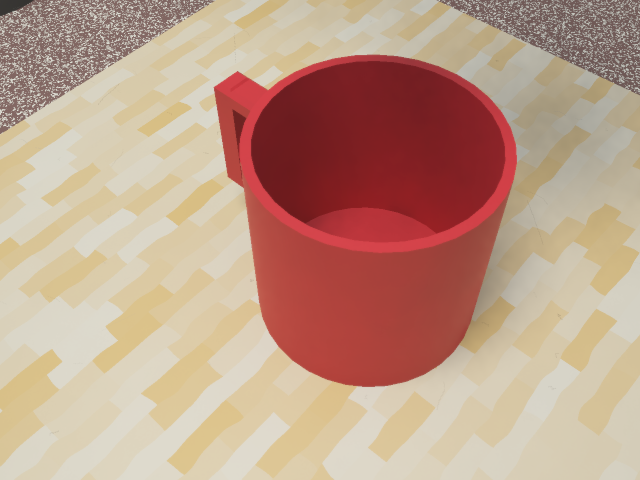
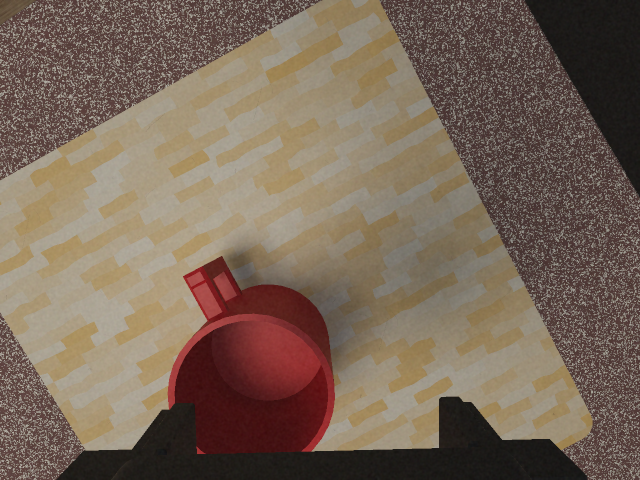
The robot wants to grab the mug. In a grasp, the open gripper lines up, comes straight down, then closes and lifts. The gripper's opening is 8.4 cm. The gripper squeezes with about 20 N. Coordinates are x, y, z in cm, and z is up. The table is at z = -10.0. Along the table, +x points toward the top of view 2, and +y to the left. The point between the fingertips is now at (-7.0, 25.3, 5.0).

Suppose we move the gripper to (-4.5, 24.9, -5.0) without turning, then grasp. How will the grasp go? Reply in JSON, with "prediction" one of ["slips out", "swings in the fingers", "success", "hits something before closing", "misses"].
{"prediction": "hits something before closing"}

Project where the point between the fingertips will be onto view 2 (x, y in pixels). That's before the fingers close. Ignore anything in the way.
(323, 301)

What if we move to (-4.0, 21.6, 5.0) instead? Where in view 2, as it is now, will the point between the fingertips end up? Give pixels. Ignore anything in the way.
(426, 350)

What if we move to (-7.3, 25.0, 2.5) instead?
(326, 409)

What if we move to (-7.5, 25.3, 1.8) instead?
(317, 406)

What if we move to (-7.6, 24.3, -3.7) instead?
(335, 361)

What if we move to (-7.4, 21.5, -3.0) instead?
(387, 363)
